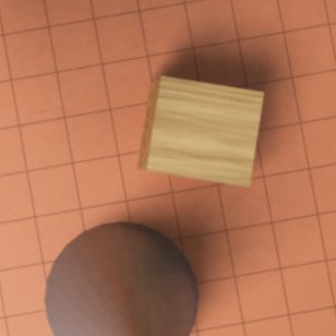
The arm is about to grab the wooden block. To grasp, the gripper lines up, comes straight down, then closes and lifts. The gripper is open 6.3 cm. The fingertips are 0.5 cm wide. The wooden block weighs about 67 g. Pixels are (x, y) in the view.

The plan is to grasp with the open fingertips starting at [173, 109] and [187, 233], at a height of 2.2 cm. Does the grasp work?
No
